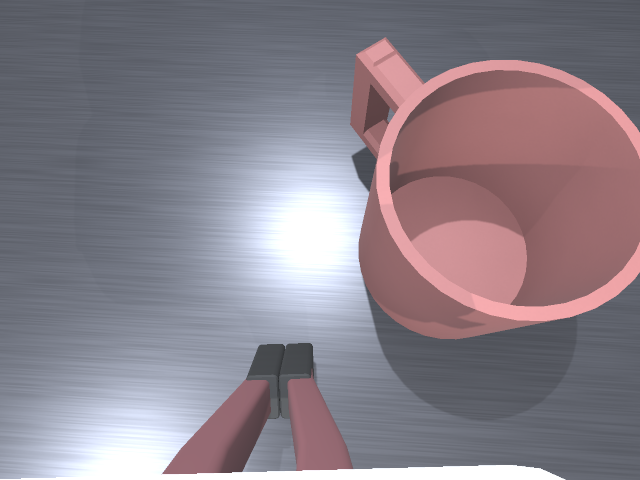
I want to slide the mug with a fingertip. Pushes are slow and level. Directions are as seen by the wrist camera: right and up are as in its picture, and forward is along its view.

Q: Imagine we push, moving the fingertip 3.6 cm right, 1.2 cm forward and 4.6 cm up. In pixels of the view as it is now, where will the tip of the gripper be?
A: (376, 239)

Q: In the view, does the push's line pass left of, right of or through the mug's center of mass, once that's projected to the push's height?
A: Left of it

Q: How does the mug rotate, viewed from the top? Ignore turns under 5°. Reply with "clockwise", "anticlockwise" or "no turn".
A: clockwise
